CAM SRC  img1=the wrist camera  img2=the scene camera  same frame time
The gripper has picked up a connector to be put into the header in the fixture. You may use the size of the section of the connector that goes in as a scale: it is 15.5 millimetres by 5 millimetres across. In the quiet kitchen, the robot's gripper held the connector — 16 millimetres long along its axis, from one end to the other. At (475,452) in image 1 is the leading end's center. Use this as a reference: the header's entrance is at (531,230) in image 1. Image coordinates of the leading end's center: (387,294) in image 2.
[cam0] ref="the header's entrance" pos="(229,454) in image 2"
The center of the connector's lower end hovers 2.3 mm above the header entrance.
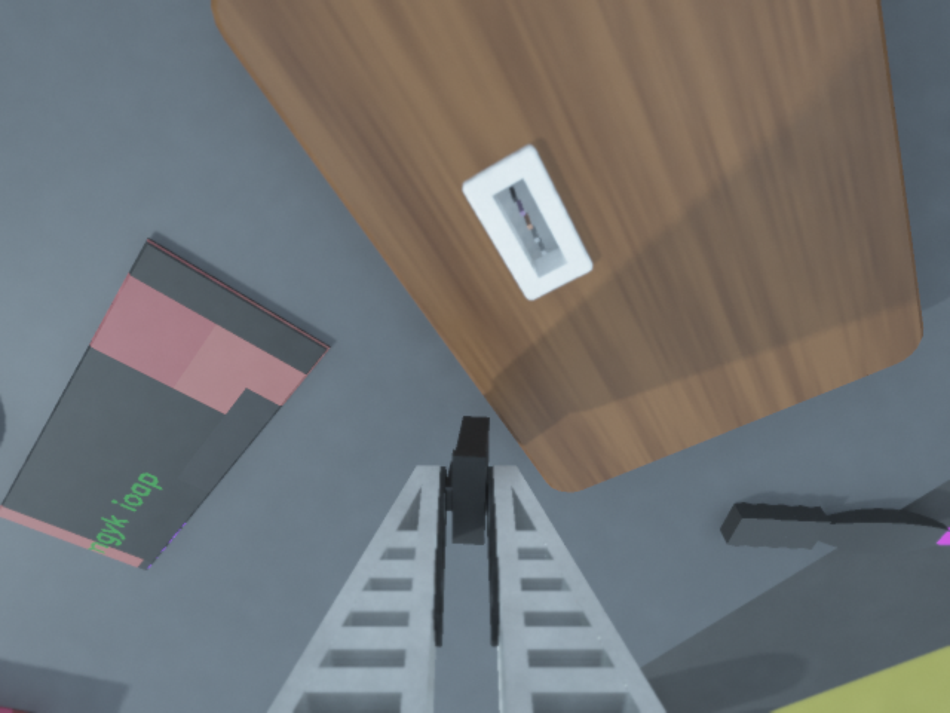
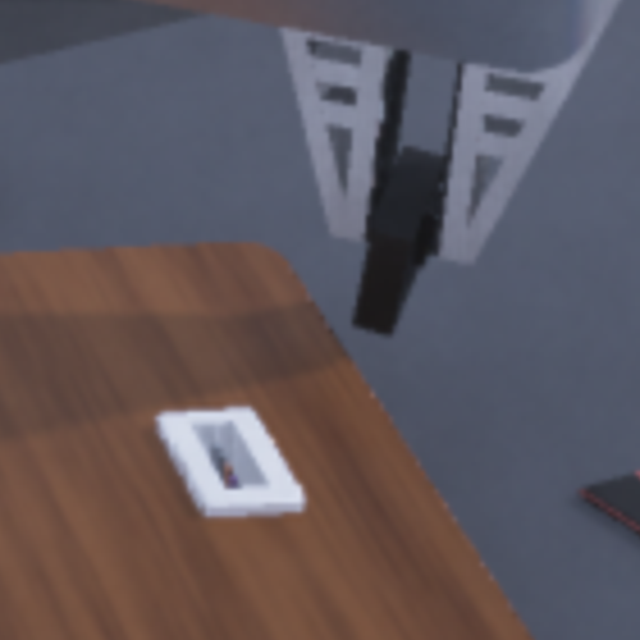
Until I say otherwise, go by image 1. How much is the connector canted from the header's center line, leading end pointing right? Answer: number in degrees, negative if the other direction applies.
5
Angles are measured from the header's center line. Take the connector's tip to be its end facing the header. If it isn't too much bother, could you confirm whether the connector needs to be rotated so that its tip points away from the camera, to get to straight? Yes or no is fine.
No
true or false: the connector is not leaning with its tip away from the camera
false
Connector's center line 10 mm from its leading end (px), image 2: (400,232)
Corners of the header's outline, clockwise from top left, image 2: (189,423), (233,421), (270,486), (225,489)
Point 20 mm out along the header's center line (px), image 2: (242,295)
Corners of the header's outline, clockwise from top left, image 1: (491,195), (523,177), (568,263), (538,278)
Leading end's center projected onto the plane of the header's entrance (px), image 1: (475,444)
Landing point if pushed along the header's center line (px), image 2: (385,311)
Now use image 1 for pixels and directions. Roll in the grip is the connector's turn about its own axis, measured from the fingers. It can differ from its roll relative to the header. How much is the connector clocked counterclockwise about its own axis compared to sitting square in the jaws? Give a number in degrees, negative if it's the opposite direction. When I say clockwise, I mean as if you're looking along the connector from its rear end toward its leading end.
0
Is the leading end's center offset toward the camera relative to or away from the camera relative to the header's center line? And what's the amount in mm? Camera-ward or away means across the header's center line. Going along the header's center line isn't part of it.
Away, 42.0 mm
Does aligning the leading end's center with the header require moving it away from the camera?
No
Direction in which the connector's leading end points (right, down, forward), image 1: [0.09, -0.34, 0.93]
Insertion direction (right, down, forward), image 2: [-0.04, 0.90, 0.43]
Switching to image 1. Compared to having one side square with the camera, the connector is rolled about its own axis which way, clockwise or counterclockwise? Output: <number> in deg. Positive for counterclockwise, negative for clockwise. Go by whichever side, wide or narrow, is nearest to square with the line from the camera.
7
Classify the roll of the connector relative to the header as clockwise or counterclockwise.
Clockwise
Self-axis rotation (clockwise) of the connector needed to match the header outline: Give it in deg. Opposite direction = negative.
-30
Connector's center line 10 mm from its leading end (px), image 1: (471,481)
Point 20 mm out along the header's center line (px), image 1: (552,294)
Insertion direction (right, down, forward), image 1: [-0.04, -0.57, 0.82]
